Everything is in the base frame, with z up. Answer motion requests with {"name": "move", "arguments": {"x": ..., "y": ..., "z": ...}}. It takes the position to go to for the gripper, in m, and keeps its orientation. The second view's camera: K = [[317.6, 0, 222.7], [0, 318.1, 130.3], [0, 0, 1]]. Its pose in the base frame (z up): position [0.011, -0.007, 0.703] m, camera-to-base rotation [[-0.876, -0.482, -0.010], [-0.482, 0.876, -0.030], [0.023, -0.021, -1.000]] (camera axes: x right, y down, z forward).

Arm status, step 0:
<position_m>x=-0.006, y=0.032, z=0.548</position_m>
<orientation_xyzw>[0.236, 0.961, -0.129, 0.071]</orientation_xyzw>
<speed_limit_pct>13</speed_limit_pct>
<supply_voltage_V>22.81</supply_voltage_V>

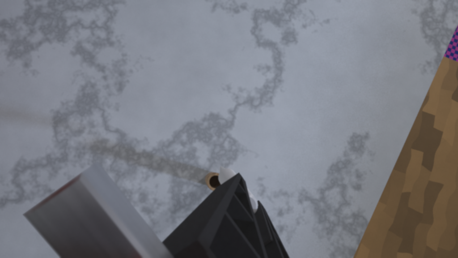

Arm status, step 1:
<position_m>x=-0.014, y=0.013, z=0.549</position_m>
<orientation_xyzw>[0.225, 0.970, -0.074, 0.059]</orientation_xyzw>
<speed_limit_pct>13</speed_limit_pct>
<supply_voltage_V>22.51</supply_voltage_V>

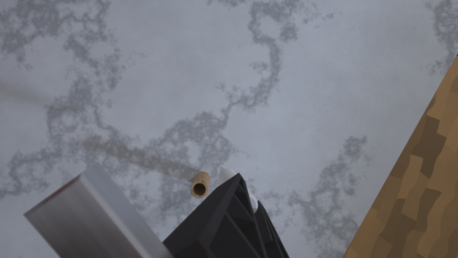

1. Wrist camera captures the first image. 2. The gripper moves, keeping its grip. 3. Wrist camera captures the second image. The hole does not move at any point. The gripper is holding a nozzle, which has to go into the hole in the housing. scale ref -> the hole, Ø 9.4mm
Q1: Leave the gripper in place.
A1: {"name": "move", "arguments": {"x": -0.014, "y": 0.013, "z": 0.549}}
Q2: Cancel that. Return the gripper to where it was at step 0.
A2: {"name": "move", "arguments": {"x": -0.006, "y": 0.032, "z": 0.548}}
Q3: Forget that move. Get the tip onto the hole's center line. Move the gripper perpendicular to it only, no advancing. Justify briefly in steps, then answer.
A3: Now at x=-0.014, y=0.013, z=0.549
Move by x=0.006, y=0.022, z=0.000
x: -0.014 + 0.006 = -0.008
y: 0.013 + 0.022 = 0.035
z: 0.549 + 0.000 = 0.549
Answer: {"name": "move", "arguments": {"x": -0.008, "y": 0.035, "z": 0.549}}
